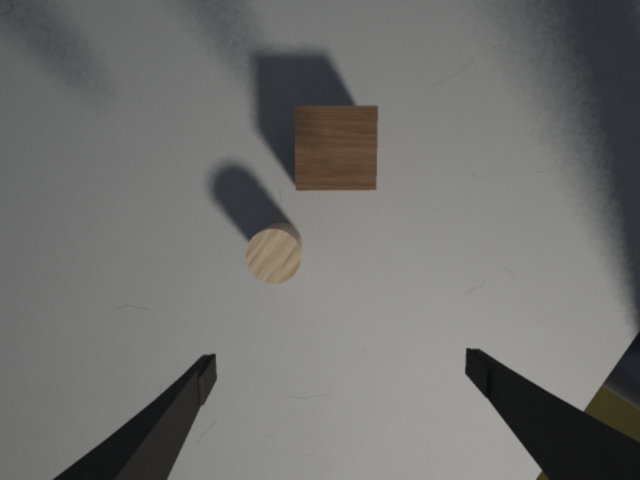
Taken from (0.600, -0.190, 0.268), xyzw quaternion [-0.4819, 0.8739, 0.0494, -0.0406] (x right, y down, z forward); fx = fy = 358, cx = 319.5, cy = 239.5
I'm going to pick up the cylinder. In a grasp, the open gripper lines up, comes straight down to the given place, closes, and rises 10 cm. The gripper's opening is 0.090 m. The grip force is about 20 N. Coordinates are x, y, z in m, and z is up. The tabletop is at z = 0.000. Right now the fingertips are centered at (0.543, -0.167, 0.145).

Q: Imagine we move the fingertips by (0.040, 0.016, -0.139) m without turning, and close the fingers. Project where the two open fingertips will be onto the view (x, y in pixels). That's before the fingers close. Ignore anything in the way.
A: (218, 243) and (340, 242)

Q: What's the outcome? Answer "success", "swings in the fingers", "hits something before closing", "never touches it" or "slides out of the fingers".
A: success
